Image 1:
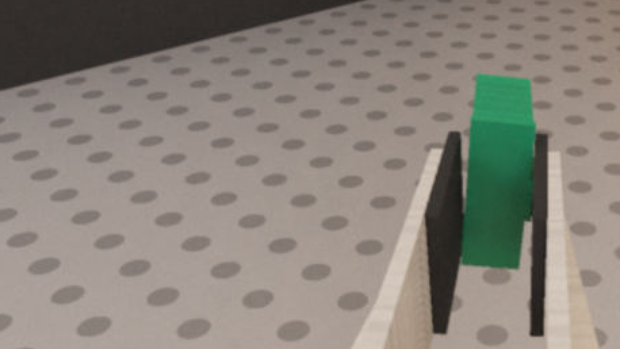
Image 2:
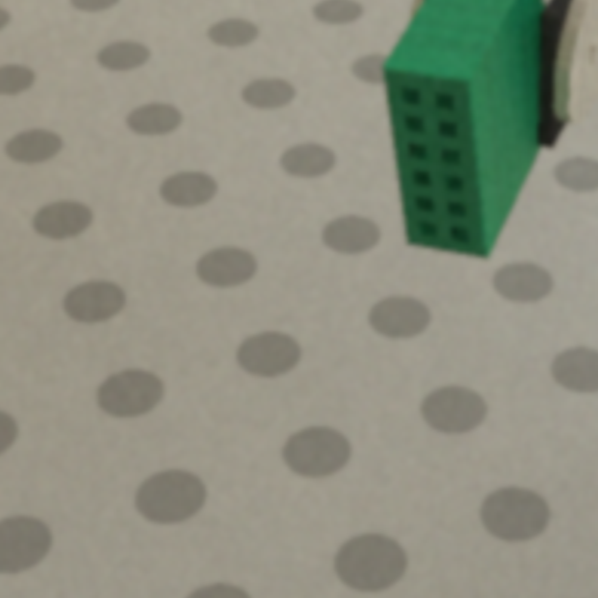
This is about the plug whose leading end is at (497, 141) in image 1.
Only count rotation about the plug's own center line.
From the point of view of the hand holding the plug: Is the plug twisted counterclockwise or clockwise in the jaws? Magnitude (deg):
clockwise, 5°
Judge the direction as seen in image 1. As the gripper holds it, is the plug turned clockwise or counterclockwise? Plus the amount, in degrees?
clockwise, 5°
